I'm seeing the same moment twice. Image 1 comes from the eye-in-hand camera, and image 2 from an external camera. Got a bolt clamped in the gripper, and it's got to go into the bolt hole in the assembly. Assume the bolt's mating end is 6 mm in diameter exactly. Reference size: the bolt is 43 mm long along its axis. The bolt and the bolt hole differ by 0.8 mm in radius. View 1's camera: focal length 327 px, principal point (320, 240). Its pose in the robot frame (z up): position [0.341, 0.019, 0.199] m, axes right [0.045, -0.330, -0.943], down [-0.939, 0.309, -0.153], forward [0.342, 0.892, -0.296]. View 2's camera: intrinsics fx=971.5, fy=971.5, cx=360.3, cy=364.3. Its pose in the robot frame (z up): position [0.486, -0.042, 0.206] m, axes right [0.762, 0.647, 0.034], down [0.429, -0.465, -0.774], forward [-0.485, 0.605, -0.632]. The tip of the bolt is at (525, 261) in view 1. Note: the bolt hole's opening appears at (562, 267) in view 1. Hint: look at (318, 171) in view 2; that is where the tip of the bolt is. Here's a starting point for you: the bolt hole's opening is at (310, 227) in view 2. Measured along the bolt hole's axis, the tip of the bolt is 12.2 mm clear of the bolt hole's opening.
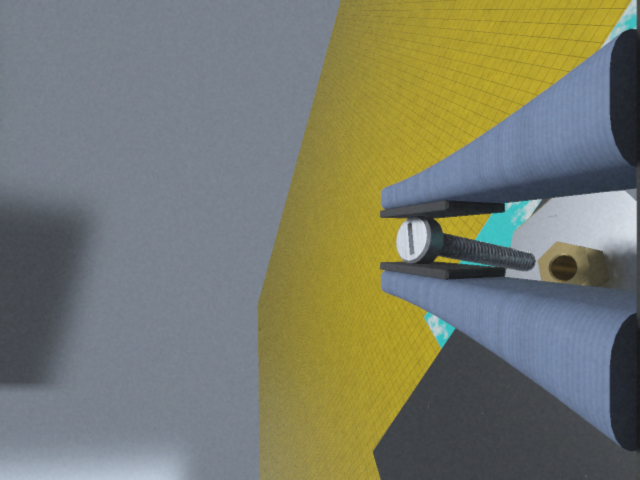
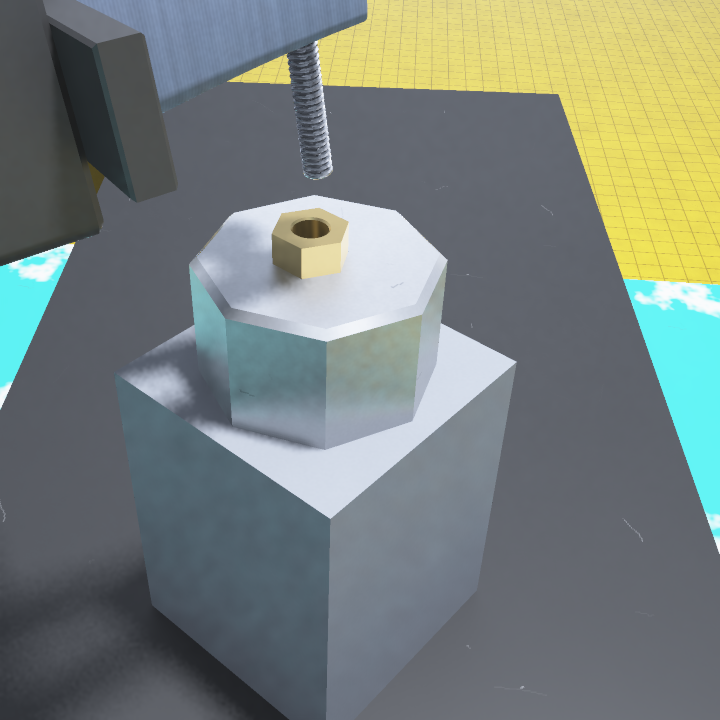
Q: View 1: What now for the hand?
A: Tilt the bolt's back end 8° further from the camera, pivoting on its tip. Shift the bolt 1.6 mm nearer to the camera. Then guide it straight in.
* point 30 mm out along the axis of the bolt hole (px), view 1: (481, 253)
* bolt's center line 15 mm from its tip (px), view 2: (309, 102)
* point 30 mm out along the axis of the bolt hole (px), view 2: (311, 87)
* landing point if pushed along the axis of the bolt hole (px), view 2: (317, 225)
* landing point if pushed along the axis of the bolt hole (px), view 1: (556, 267)
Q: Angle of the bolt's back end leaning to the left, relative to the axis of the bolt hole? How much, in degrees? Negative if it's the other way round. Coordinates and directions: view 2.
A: 7
